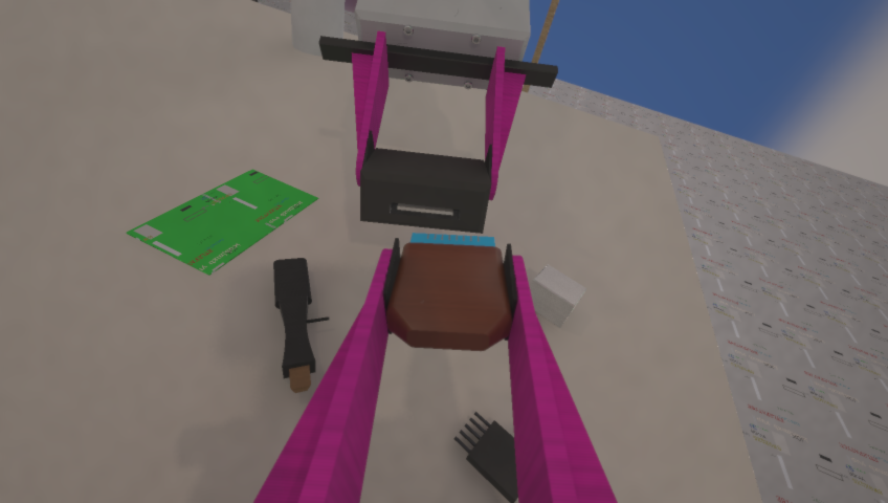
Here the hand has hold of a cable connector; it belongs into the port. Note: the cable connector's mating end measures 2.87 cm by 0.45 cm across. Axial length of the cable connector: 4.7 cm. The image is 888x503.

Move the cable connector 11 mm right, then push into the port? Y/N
No. That move goes the wrong way. Swing the cable connector's rear end 3.9° to the near side, pivoting on its tip. Turn it 4.3° clockwise, as seen from its rear end. Move the cable connector 11 mm left. Then slide it straight in.
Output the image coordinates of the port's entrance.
(425, 211)
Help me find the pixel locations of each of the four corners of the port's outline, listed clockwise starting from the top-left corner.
(389, 202), (460, 209), (459, 220), (389, 213)
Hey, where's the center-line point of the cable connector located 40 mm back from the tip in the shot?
(448, 319)
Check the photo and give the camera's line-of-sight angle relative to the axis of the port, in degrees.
23.4°
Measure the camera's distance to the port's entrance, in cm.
15.2 cm
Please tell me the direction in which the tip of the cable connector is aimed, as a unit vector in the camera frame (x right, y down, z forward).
[0.04, -0.53, 0.85]
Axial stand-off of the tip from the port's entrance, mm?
24 mm
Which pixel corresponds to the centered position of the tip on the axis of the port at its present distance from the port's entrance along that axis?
(421, 239)
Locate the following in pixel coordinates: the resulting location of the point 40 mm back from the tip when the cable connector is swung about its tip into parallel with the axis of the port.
(454, 311)
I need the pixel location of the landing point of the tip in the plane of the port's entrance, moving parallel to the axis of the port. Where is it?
(452, 212)
